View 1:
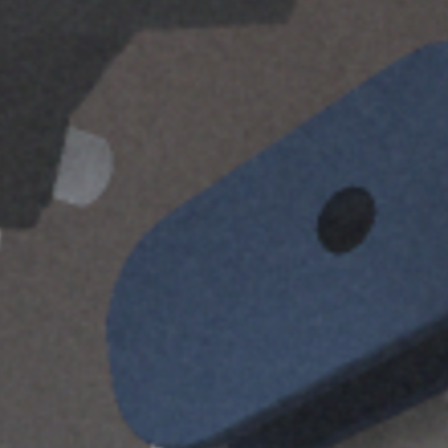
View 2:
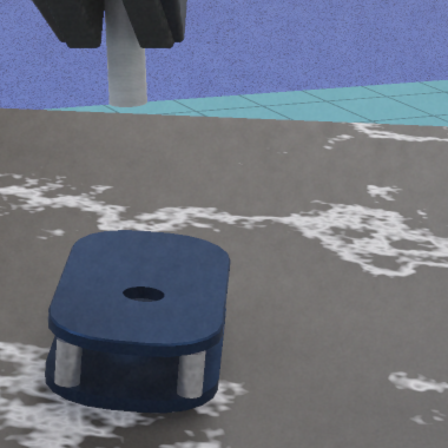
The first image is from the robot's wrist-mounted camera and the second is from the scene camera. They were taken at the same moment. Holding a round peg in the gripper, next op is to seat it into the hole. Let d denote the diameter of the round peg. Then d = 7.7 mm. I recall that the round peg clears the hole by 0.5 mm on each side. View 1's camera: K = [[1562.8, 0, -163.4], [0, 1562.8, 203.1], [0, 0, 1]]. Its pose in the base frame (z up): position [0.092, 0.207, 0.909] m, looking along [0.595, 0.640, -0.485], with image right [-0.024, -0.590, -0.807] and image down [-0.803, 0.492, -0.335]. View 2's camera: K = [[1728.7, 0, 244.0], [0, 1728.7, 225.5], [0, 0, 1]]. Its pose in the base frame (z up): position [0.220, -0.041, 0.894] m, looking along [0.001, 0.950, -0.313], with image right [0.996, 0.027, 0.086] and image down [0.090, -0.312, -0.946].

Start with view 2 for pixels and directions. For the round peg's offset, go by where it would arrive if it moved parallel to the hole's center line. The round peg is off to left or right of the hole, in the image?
Left

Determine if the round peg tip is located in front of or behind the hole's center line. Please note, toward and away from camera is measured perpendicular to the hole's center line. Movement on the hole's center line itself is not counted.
Behind

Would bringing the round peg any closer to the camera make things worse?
No

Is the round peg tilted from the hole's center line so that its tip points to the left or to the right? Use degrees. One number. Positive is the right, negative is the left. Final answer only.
6.4

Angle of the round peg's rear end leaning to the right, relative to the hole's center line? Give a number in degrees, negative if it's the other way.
-6.4
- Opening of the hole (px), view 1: (345, 220)
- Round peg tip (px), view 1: (86, 170)
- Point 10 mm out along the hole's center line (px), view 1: (290, 191)
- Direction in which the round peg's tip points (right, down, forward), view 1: [0.80, 0.24, 0.55]
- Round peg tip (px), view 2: (128, 102)
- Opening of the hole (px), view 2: (143, 294)
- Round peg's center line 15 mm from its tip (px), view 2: (124, 29)
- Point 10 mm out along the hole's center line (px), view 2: (147, 248)
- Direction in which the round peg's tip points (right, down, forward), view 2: [0.03, 0.95, 0.31]
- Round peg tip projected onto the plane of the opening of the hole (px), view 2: (116, 282)
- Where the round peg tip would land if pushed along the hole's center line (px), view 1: (322, 282)

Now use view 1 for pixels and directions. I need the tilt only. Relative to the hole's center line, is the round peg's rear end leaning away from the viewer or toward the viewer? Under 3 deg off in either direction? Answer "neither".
Toward
